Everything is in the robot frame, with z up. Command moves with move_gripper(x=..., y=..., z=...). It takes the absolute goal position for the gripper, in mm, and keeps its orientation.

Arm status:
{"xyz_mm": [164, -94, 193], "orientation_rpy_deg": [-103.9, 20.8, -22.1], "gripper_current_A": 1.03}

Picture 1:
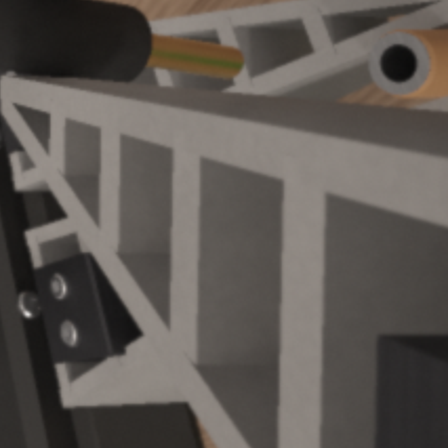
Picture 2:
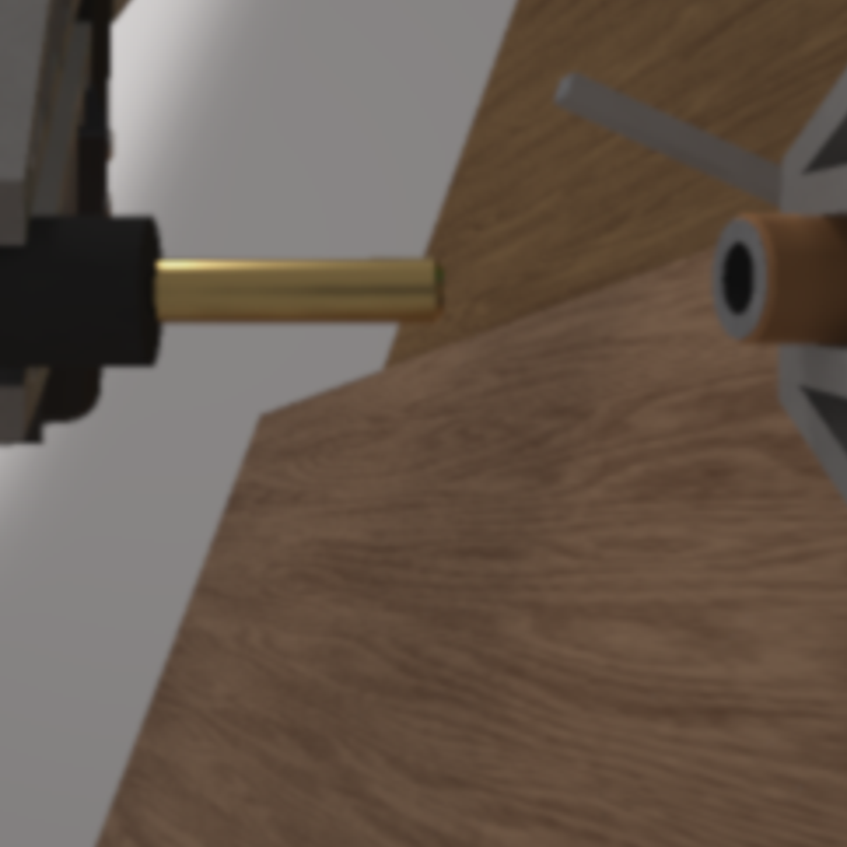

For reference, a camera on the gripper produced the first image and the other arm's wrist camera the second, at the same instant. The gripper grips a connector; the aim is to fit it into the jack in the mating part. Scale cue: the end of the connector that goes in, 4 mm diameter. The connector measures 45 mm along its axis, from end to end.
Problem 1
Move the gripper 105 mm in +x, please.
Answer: move_gripper(x=269, y=-94, z=193)
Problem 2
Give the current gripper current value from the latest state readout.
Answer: 1.03 A
